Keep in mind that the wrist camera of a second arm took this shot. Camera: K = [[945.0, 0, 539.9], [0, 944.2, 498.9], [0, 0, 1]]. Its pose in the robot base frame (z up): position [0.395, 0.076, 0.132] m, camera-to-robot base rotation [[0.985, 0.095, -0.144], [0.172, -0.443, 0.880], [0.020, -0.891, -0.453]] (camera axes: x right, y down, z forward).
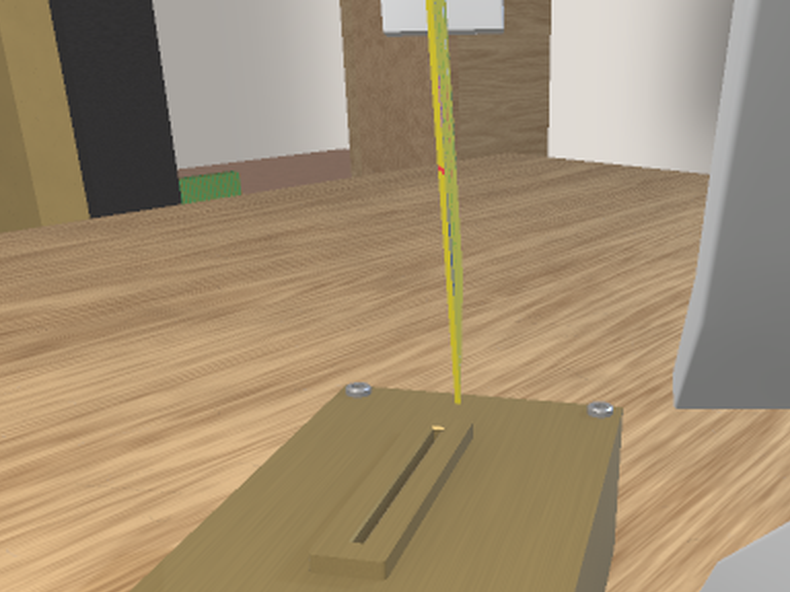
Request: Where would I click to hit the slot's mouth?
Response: (402, 477)
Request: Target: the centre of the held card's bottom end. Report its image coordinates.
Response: (459, 332)
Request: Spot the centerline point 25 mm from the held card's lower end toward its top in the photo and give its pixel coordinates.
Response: (450, 203)
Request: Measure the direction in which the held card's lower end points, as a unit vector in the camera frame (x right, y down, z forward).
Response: [0.01, 0.80, 0.59]
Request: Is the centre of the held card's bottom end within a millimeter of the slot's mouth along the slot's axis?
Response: No
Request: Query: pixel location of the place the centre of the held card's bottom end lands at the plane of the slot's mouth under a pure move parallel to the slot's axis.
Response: (462, 482)
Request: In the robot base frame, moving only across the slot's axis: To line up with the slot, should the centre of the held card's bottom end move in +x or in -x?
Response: -x
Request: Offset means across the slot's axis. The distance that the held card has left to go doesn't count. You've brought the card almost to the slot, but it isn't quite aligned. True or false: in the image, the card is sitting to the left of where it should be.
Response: False
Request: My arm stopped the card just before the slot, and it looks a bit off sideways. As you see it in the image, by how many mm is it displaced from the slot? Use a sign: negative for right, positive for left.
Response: -12.3 mm
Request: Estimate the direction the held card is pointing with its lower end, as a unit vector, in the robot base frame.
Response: [0.00, 0.17, -0.99]
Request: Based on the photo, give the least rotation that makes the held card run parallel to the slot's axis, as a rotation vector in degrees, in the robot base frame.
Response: [-10, 0, 0]
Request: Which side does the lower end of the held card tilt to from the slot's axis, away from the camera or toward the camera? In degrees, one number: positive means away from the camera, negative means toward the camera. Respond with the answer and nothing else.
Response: 9
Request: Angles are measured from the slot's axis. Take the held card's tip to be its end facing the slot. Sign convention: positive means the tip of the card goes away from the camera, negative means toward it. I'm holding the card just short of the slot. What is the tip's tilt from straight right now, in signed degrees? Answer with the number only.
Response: 9
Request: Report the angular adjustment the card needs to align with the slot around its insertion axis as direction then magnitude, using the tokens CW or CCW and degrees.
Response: CW 13
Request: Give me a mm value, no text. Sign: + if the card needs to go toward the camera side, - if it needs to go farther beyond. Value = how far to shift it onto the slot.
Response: -3.3
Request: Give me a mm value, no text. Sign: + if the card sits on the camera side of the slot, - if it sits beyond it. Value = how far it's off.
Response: 3.3
